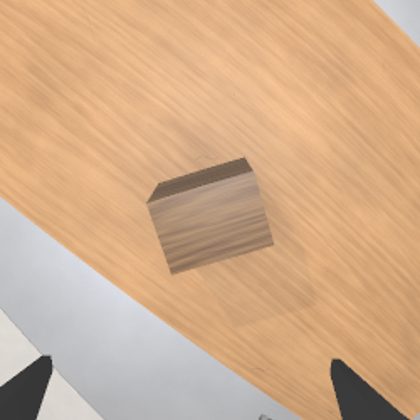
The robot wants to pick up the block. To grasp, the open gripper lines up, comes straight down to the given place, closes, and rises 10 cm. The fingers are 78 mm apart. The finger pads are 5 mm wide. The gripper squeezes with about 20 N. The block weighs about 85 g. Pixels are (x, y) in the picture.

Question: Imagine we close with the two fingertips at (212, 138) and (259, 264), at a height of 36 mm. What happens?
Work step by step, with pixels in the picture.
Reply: Way in: clear.
The fingers overlap it by 25 mm from their tips.
Width at the pads: 41 mm
Once gripped, the pads press on it head-on.
Weight: about 85 g
Center of mass: (210, 211), 16 mm horizontally from the middle of where it's gripped
The pads can hold that.
Answer: It's held firmly, and lifts cleanly.
